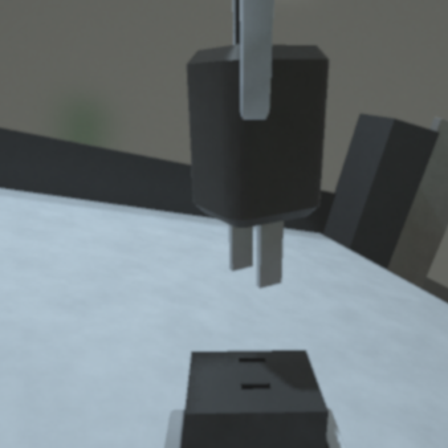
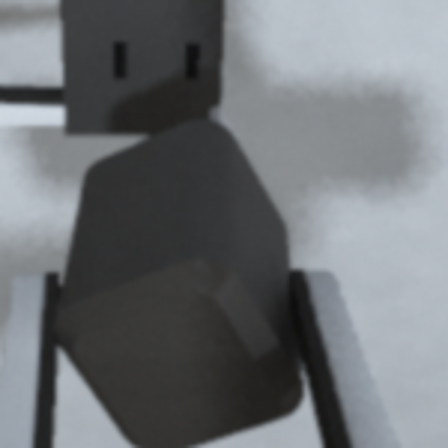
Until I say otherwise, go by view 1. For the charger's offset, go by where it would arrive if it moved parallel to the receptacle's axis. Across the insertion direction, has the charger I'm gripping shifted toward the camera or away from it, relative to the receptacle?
It has shifted away from the camera.
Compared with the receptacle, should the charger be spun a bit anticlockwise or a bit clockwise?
clockwise
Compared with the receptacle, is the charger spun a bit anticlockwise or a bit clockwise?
anticlockwise
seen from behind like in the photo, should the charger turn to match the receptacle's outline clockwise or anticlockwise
clockwise
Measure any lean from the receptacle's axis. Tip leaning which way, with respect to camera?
Away from the camera.
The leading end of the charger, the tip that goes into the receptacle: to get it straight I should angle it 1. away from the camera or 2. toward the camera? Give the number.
2
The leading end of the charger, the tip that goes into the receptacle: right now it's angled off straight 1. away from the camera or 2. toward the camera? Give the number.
1
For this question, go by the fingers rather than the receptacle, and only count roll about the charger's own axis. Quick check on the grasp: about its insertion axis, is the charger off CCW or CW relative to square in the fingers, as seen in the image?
CCW
